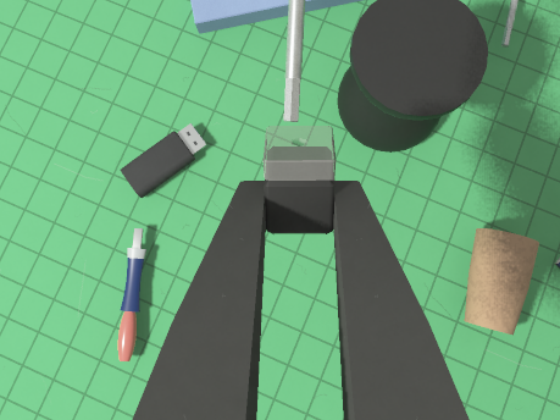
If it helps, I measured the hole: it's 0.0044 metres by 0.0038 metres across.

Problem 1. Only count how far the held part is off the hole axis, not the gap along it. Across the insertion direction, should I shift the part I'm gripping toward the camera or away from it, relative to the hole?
I should shift it away from the camera.
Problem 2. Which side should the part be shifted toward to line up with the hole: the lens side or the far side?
the far side
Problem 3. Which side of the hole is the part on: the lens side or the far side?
the lens side
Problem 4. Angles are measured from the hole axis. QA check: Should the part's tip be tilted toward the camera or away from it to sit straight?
The tip should be tilted 27.5° away from the camera.
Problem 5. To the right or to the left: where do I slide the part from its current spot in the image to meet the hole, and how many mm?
To the right, 2.0 mm
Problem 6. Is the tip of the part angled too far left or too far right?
Too far left
